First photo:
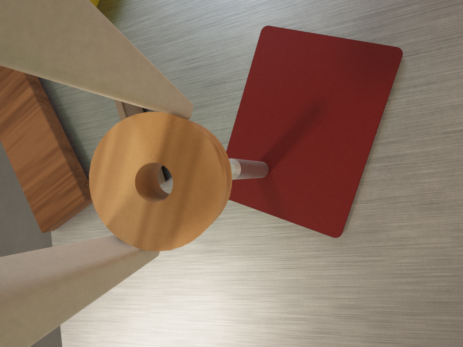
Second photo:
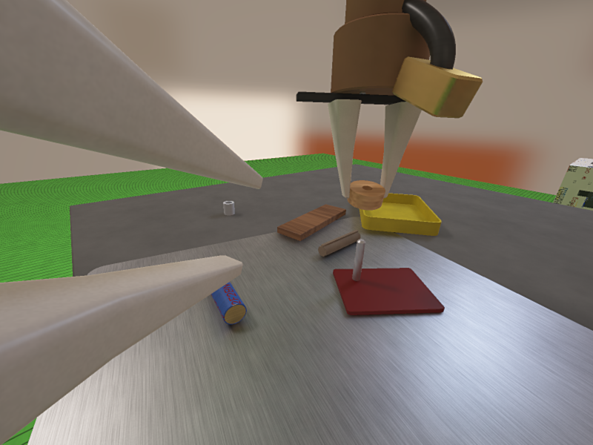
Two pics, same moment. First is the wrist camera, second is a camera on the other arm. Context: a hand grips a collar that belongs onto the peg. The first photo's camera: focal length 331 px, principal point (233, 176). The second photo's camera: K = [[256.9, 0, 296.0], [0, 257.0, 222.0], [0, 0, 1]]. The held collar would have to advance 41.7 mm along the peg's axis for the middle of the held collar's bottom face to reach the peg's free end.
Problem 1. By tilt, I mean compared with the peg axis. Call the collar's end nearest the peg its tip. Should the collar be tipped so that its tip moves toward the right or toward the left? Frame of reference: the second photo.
Its tip should move toward the right.
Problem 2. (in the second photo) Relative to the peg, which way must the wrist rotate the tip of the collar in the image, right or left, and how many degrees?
Right, 4 degrees
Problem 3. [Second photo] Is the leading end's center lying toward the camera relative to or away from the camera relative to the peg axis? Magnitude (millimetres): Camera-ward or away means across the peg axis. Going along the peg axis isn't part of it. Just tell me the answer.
Toward, 1 mm
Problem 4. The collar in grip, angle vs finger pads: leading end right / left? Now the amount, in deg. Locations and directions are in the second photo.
0 degrees
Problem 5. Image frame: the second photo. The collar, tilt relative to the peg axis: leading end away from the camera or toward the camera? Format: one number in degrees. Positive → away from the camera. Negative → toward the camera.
11
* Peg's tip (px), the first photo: (229, 169)
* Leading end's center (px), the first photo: (173, 178)
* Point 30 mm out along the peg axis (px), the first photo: (195, 168)
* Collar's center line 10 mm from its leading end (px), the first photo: (160, 180)
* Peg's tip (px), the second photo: (361, 240)
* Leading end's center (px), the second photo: (364, 201)
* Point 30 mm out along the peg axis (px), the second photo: (365, 212)
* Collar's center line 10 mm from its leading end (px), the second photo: (366, 192)
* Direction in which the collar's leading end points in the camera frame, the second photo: [-0.05, 0.82, 0.57]
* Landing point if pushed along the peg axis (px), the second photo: (358, 240)
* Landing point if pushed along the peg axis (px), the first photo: (227, 176)
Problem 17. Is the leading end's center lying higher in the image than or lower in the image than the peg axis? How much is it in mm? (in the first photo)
Lower, 3 mm
